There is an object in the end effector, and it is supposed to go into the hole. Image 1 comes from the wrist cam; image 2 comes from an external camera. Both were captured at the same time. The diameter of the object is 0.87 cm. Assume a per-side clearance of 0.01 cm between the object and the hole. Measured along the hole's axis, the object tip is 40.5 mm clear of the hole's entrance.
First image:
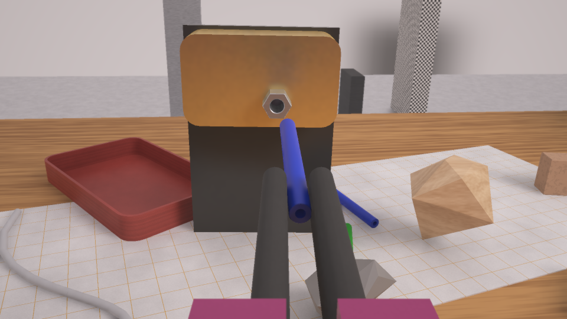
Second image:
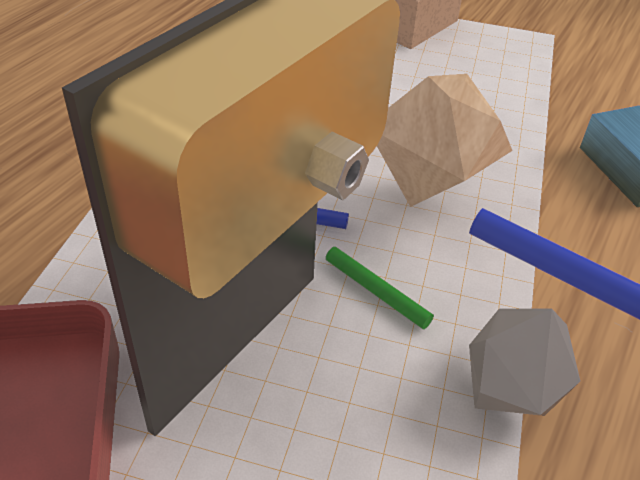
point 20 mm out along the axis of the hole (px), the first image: (277, 114)
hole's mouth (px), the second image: (353, 174)
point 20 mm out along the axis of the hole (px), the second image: (408, 200)
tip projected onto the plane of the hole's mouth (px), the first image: (285, 106)
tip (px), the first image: (287, 125)
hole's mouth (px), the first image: (277, 106)
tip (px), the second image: (476, 221)
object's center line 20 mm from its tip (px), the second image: (538, 252)

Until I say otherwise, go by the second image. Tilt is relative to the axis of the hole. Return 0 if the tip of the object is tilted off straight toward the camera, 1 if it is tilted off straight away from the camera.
0

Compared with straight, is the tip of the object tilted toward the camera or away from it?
The tip is tilted 2° toward the camera.
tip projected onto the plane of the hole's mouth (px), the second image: (362, 166)

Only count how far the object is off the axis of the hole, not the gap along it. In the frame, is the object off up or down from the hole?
up

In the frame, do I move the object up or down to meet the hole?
down
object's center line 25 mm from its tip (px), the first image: (289, 142)

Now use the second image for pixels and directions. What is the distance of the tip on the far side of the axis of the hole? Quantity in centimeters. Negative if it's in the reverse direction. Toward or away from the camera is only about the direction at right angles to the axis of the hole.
0.41

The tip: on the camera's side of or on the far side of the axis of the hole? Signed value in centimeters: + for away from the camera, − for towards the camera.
0.41
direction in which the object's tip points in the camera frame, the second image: [-0.82, -0.45, 0.36]

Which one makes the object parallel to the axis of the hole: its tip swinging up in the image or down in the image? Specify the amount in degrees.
1° down

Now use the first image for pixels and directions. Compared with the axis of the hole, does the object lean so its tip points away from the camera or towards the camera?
towards

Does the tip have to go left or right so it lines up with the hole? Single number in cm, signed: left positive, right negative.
0.51

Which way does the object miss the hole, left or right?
right
